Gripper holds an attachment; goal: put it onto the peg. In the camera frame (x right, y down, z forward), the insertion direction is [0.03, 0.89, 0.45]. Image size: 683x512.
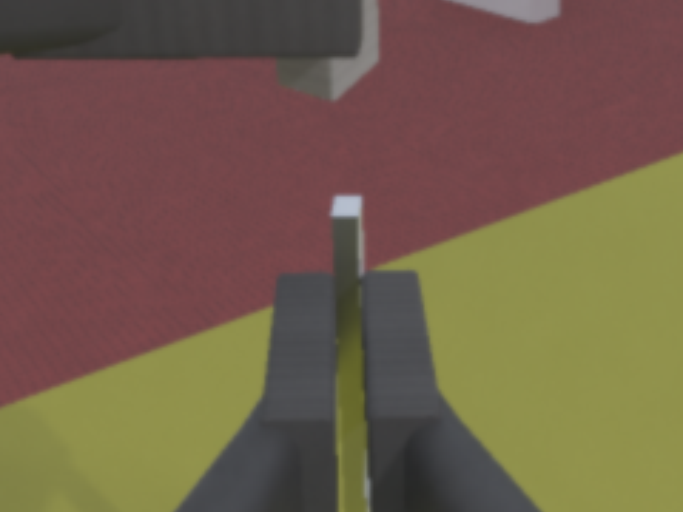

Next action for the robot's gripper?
Tilt the attachment's tail end 13° away from the viewer, pivoting on its leading end. Turn it 28° anticlockwise, as seen from its tail end. Shift the attachment 1.6 mm to the right and 3.5 mm away from the viewer. Then push it straight on.

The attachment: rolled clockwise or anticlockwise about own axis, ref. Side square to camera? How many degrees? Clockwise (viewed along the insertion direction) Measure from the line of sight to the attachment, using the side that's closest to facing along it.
34° clockwise

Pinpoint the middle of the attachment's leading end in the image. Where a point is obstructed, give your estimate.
(329, 73)

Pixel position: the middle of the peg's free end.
(346, 205)

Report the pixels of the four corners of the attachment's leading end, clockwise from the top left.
(275, 85), (324, 44), (380, 60), (333, 103)

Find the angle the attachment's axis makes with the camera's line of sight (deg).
59

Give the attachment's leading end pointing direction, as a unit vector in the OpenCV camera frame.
[0.04, 0.77, 0.64]

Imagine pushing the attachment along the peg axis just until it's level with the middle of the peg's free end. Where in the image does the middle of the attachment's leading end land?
(334, 217)

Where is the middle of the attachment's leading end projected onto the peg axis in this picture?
(341, 64)
